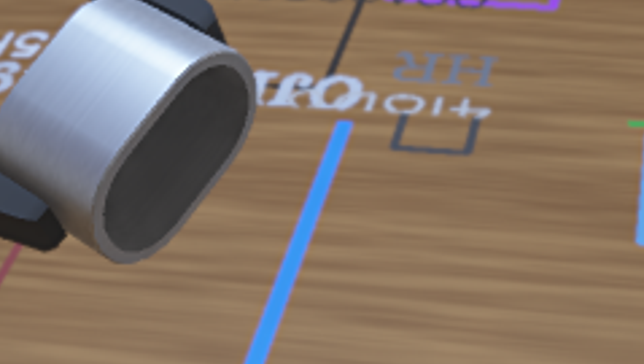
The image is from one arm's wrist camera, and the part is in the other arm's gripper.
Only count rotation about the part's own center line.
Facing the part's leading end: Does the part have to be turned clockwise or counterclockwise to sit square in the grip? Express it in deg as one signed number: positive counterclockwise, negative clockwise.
-6
